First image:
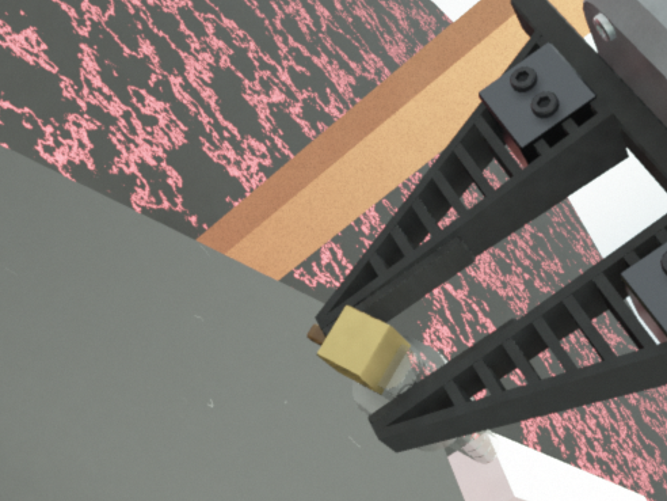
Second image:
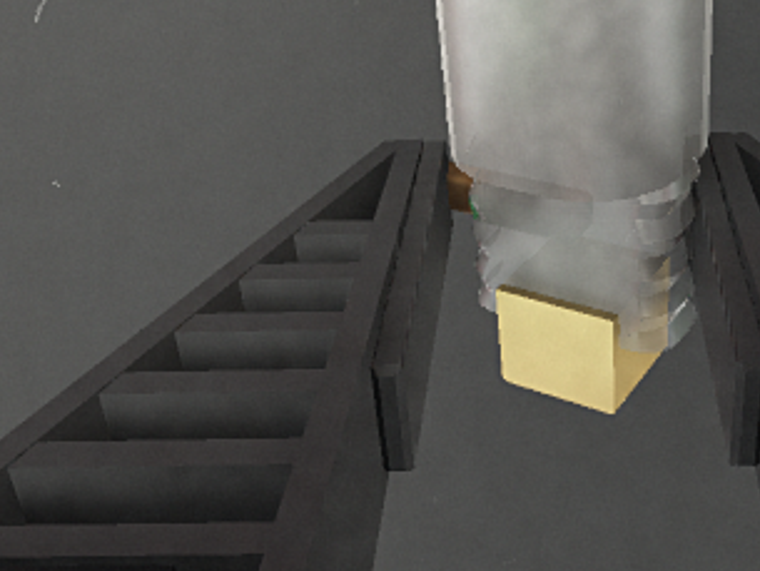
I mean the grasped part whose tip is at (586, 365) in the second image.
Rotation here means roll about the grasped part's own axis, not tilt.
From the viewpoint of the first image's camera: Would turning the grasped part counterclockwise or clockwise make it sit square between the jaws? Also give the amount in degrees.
29° clockwise
